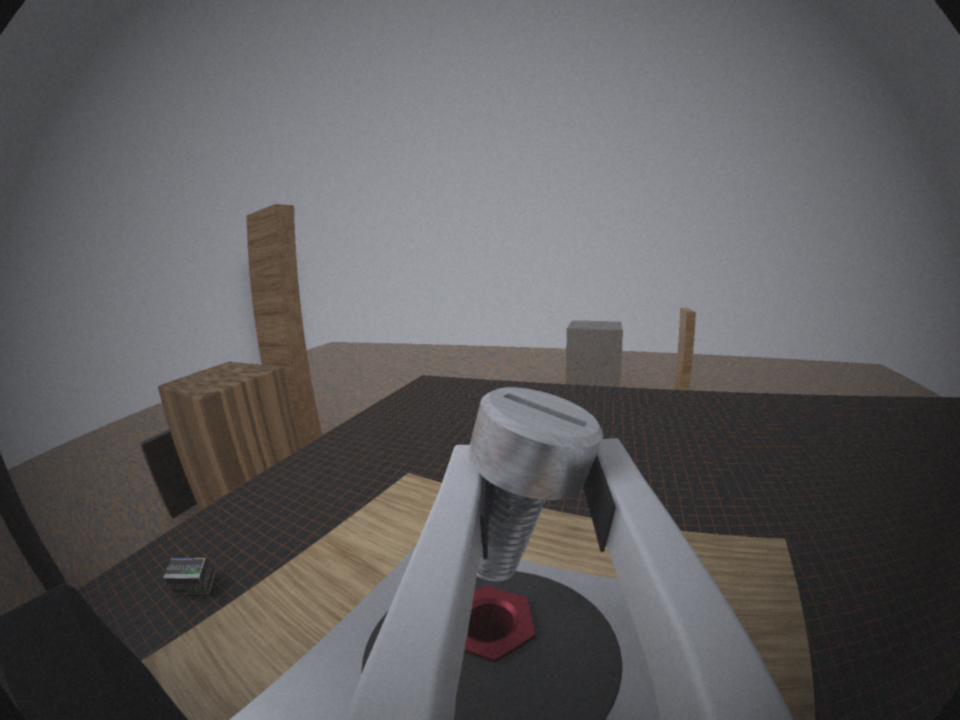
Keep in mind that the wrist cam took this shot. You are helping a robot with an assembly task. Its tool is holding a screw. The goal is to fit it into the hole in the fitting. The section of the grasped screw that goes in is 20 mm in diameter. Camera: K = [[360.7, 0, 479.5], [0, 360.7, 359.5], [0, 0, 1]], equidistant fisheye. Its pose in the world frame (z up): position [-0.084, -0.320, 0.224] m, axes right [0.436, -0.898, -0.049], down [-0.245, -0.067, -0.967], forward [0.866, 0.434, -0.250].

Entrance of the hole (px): [489, 619]
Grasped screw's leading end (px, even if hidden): [490, 564]
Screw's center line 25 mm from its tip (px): [508, 516]
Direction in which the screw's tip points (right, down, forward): [-0.23, 0.94, 0.25]
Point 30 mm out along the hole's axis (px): [486, 576]
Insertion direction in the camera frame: [0.05, 0.97, 0.25]

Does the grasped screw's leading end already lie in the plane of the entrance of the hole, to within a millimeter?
No
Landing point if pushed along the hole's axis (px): [493, 609]
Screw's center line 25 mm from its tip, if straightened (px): [488, 515]
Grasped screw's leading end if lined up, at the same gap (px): [486, 574]

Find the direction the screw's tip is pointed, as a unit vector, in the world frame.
[-0.12, 0.25, -0.96]

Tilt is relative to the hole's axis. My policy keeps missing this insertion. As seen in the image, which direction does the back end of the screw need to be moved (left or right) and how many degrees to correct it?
Left, 16 degrees

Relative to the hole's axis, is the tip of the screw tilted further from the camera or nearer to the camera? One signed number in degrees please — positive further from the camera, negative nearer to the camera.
0

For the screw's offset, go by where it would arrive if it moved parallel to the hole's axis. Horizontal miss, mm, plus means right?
1.9 mm

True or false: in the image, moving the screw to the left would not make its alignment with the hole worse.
True

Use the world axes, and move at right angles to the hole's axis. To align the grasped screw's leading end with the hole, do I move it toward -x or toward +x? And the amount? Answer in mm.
5.6 mm -x

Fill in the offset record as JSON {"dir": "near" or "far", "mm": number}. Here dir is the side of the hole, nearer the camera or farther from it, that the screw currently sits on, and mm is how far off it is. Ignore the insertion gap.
{"dir": "far", "mm": 5.3}

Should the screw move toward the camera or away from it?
toward
